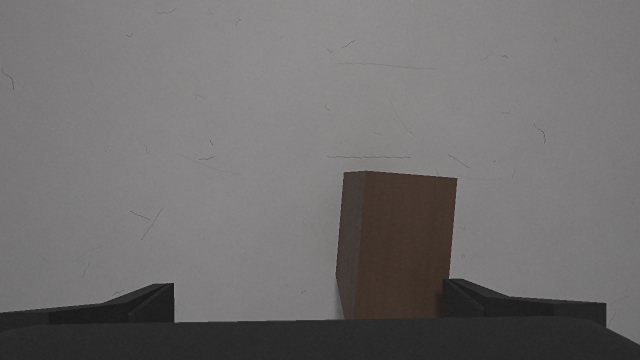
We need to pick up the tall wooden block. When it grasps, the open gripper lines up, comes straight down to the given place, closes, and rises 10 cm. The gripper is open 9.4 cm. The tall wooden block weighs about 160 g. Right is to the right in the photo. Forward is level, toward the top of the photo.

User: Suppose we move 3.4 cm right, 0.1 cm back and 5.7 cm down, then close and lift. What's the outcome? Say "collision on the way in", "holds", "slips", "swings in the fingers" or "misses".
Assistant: holds
